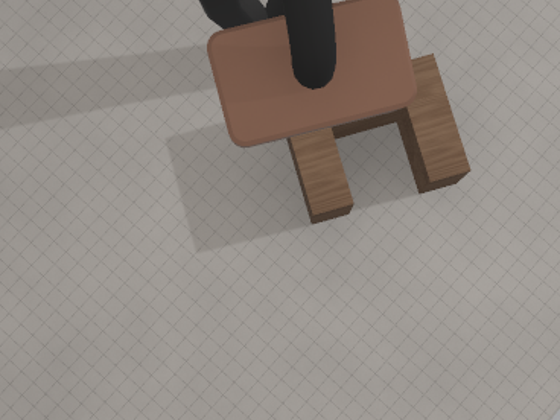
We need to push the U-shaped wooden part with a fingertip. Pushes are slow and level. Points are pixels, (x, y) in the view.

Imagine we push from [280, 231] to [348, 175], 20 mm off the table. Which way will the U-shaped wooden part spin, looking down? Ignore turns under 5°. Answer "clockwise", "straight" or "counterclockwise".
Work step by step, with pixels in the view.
In the view, it goes mostly right.
The center of mass is at [367, 132]. Projected to the push's height, it's at [369, 128].
The push's line passes below the center of mass.
Pushing right, below the center of mass, turns it counterclockwise.
Answer: counterclockwise
